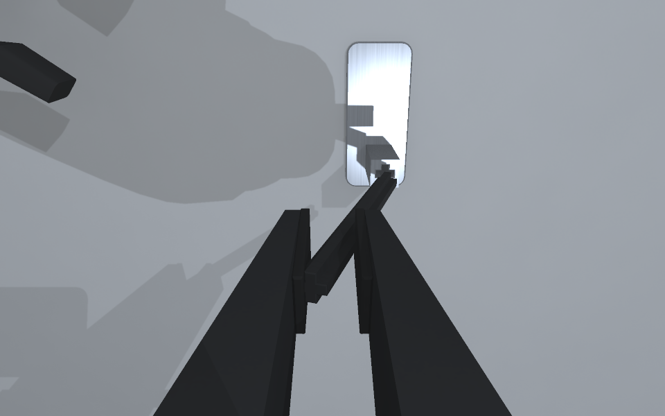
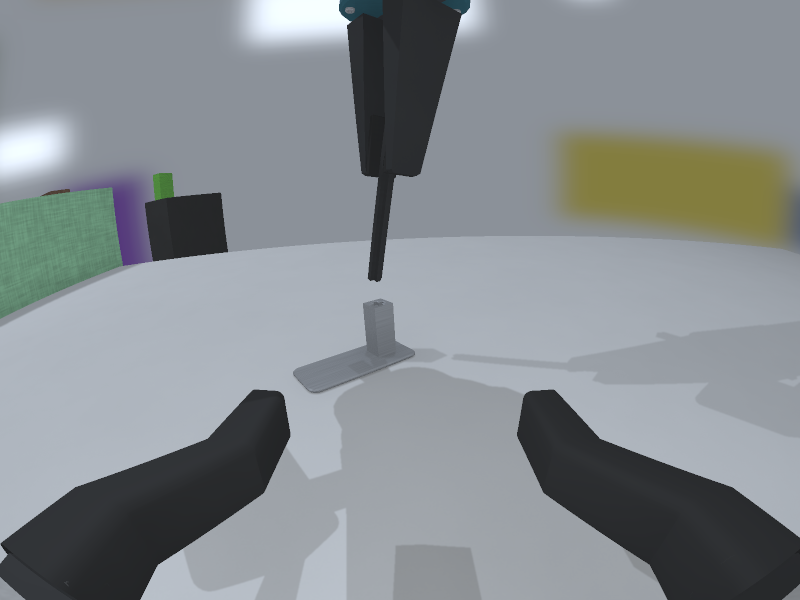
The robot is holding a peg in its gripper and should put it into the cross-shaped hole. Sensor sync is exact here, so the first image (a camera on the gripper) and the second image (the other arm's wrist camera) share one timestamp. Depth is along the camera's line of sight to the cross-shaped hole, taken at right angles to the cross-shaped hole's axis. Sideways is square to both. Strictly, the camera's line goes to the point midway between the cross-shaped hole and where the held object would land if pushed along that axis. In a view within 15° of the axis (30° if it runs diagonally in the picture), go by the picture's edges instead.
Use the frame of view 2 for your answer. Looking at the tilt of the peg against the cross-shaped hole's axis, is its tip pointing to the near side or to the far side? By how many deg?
Far side, 16°
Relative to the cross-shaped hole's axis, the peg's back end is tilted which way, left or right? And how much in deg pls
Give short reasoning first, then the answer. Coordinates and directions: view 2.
Tip at (374, 278)
50 mm back along its center line: (385, 186)
If it were straight, that would be at (368, 183)
The difference has a component of 15.9 px right
At about 2.07 px/mm, that's 15.9 / 2.07 = 7.7 mm
Its back end leans asin(7.7 / 50) = 9° that way, so its tip points left
So: Right, 9°
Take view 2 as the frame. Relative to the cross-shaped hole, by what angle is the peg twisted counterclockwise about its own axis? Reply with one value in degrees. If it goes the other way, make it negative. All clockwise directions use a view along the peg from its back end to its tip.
0
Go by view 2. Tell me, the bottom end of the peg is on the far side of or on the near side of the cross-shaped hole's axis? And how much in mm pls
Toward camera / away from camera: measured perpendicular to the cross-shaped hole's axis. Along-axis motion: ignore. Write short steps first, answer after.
View 2: tip at (374, 278), cross-shaped hole at (377, 303)
View 1: tip at (387, 180), cross-shaped hole at (384, 173)
Let g be the gap along the axis, d the offset away from view 2's camera, and s the offset to the right in view 2
s ≈ -0.7 mm
In view 2 it looks 12.9 mm out along the axis: 0.95 g + 0.31 d = 12.9
In view 1 it looks 2.9 mm out along the axis: 0.3 g + 0.79 d + 0.54 s = 2.9
Solving: g = 14.0 mm, d = -1.1 mm
So: Near side, 1.1 mm
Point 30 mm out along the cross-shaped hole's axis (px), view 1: (394, 198)
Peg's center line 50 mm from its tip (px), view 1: (352, 229)
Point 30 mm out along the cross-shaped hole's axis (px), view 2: (373, 248)
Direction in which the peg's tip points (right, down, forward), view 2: [-0.13, 0.83, 0.55]
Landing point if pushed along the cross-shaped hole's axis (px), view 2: (376, 303)
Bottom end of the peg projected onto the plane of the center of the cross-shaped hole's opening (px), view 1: (383, 170)
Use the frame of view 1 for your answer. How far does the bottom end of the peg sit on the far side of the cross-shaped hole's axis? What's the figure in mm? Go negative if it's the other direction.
-1.4
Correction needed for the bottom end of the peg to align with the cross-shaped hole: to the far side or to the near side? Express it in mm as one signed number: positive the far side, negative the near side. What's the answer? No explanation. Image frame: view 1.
1.4
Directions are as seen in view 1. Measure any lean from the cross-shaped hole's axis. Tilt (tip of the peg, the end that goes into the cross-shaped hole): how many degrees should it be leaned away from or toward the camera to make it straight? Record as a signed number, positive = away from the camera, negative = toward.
-8°
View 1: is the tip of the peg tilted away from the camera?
yes
